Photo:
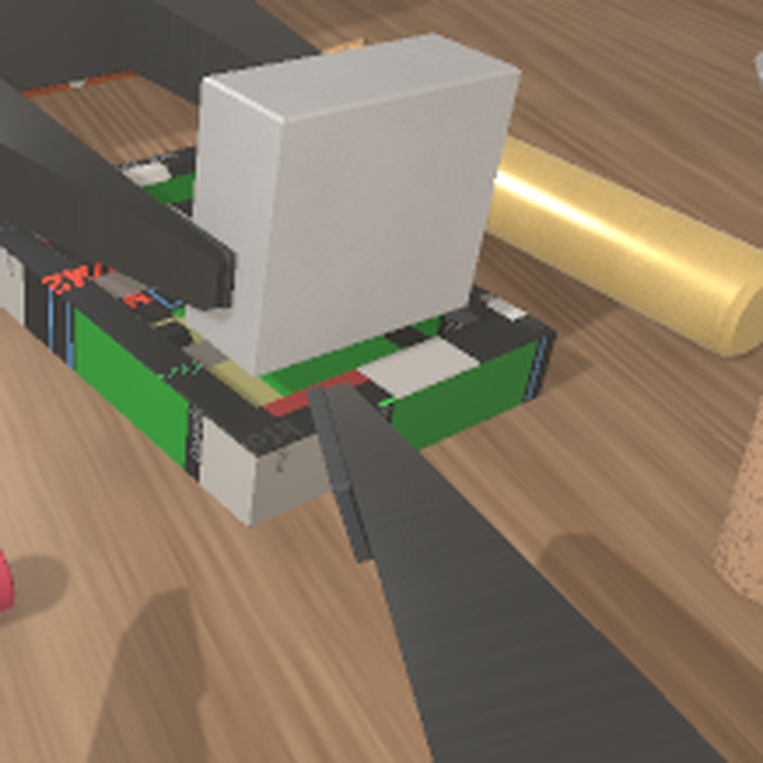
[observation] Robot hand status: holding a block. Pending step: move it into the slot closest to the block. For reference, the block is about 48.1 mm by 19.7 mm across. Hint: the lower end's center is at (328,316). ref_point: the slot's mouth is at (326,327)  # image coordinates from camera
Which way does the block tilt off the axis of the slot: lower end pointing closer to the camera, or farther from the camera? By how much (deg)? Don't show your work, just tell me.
1° closer
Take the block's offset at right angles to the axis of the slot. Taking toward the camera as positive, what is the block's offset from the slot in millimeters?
6.5 mm
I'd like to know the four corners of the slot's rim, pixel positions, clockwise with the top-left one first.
(181,339), (384,268), (466,317), (257,398)
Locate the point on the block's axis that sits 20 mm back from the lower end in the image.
(344,213)
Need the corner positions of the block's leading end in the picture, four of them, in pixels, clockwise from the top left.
(189,325), (391,264), (461,307), (254,377)
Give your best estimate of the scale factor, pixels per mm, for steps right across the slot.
5.5
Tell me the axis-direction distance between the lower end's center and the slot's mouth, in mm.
6.3
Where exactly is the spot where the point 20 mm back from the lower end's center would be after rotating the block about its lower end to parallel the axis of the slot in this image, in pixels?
(343,213)
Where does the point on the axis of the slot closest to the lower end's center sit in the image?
(331,298)
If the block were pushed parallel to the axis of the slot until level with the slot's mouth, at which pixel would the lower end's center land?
(324,346)
